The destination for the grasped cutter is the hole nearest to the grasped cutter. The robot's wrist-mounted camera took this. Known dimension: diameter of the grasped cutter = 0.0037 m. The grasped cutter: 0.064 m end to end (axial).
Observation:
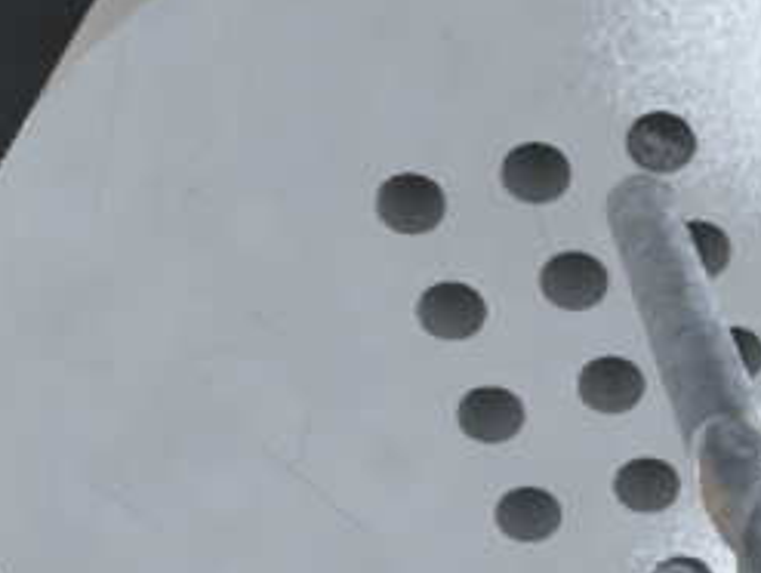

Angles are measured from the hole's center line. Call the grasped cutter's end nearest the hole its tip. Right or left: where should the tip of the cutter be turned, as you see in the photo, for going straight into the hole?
right

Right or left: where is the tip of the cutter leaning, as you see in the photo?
left

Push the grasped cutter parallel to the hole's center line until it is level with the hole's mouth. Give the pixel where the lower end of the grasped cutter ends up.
(651, 112)

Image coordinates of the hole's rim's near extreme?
(664, 111)

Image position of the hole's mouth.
(660, 142)

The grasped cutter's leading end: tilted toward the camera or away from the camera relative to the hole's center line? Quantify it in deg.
Away, 7.6°

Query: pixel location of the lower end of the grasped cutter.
(639, 203)

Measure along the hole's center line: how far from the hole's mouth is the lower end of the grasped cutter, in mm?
11 mm

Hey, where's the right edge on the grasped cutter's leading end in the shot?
(674, 204)

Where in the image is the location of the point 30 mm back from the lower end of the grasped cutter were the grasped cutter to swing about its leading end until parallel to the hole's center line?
(595, 542)

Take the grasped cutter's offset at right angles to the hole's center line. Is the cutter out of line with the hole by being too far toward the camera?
Yes

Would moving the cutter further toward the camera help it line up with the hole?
No
